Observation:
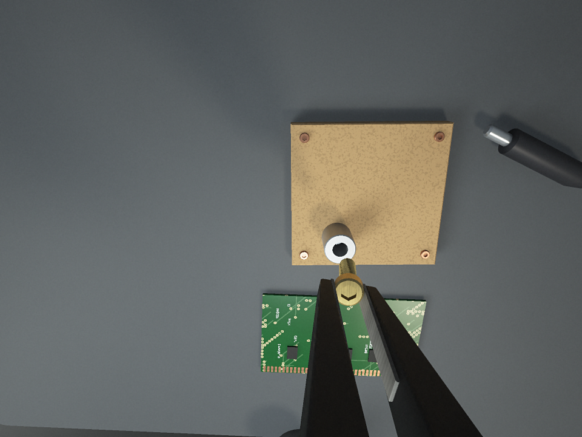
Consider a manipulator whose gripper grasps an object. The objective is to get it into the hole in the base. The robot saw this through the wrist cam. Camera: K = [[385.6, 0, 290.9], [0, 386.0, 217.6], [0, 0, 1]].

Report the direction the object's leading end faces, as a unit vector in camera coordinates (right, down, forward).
[0.12, -0.25, 0.96]

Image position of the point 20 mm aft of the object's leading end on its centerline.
[348, 288]

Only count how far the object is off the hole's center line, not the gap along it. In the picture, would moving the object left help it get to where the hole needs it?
Yes

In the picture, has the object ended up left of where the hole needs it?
No

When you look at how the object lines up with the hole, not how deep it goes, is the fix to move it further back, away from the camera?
Yes

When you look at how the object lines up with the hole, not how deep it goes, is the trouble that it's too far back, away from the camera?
No

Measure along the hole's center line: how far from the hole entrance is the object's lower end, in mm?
18.0 mm

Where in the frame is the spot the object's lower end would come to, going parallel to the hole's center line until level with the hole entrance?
[341, 245]

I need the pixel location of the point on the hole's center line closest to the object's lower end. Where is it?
[346, 270]

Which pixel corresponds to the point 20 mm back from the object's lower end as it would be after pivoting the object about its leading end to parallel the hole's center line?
[355, 294]

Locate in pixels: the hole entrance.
[340, 249]

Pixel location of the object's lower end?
[347, 265]

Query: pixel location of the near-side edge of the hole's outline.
[338, 242]

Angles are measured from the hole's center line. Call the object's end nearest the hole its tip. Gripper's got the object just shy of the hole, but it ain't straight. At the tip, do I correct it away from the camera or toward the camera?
Toward

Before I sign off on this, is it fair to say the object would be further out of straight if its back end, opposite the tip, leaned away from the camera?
No

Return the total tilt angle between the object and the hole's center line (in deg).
9°
